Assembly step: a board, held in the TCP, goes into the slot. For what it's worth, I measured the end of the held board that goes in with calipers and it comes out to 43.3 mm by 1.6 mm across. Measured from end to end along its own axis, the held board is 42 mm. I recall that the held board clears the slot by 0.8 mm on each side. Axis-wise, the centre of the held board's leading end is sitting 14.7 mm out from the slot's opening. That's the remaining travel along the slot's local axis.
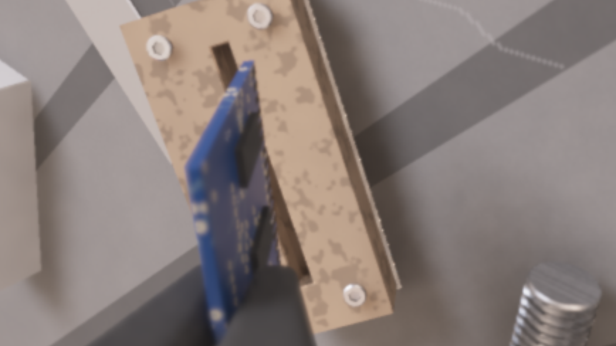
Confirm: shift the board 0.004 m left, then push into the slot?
Not yet. Tilt the board's rear end 5.0 degrees left and 8.2 degrees toward the top of the picture, pivoting on its leading end. Roll it 13.8 degrees counterclockwise, as seen from its rear end. Then make that move, and guide it straight in.

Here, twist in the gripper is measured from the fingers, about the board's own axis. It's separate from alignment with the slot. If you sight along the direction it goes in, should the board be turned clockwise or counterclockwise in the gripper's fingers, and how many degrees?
Clockwise, 3.4 degrees

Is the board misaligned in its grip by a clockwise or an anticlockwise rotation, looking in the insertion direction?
Anticlockwise

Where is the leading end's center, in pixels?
[267, 196]

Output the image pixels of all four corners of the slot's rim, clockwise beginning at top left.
[210, 47], [228, 42], [313, 283], [296, 288]

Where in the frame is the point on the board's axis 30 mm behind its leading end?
[239, 296]

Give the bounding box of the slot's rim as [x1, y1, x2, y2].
[210, 42, 313, 288]

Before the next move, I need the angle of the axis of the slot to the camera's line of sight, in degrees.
18.6 degrees

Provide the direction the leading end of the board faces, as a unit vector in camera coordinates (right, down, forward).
[-0.04, -0.39, 0.92]

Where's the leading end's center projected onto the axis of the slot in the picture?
[244, 192]

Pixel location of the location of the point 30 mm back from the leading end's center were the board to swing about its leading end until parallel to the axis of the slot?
[215, 264]

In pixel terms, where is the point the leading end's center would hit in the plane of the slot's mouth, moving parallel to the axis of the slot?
[284, 173]
